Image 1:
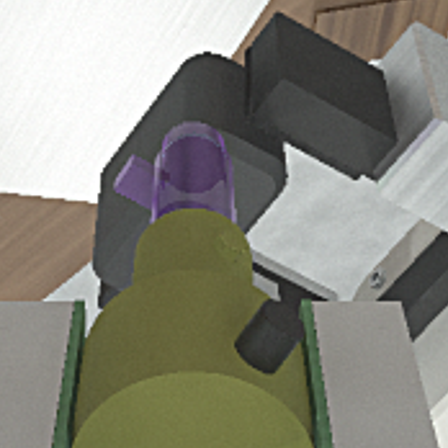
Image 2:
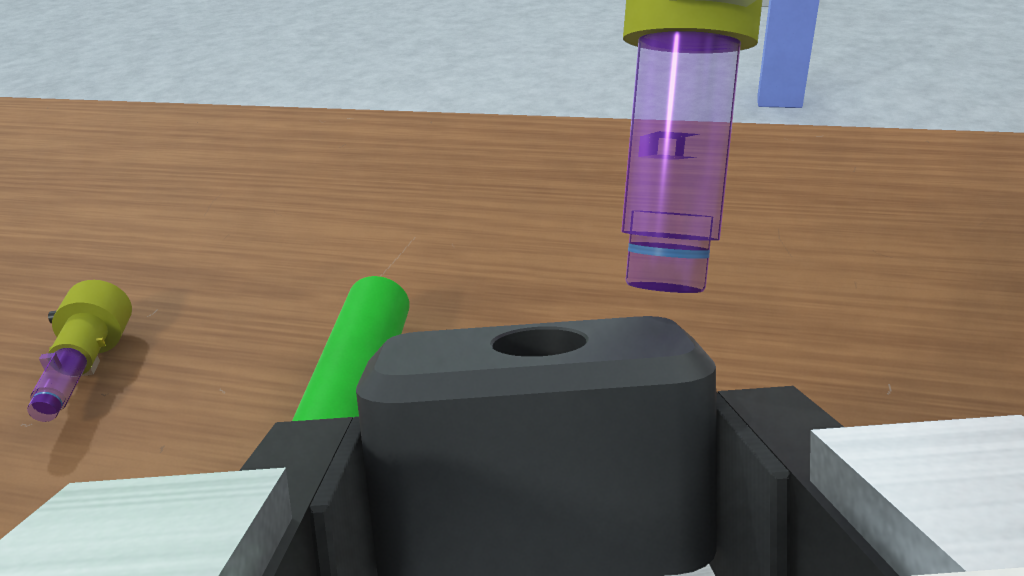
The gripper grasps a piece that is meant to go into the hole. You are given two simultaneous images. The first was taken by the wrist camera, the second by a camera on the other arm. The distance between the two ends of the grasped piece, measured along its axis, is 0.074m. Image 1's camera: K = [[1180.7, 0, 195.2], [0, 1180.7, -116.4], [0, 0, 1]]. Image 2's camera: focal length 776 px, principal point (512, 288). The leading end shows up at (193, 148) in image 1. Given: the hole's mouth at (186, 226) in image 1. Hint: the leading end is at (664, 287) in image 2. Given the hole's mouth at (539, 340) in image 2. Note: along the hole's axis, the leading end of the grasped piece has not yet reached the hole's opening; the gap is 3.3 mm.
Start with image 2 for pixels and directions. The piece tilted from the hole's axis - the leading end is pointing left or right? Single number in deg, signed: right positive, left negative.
-7

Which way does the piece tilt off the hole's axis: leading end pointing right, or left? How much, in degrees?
7° left

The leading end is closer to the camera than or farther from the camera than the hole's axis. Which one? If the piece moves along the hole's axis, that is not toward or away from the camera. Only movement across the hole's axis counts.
Farther

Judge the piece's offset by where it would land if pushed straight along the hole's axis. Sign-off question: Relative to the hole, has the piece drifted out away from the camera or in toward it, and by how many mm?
Out away from the camera, 12.3 mm

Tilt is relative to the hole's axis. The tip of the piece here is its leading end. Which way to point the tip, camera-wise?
Away from the camera.

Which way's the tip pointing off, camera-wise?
Toward the camera.

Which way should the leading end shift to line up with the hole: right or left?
Left

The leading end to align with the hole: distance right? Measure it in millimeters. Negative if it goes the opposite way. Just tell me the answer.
-16.6
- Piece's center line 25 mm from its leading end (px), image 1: (193, 230)
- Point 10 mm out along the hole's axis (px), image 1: (186, 265)
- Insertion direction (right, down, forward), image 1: [-0.01, -0.44, 0.90]
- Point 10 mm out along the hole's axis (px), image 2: (534, 262)
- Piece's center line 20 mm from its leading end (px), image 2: (679, 139)
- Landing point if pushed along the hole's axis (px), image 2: (665, 310)
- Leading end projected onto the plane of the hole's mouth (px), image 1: (193, 136)
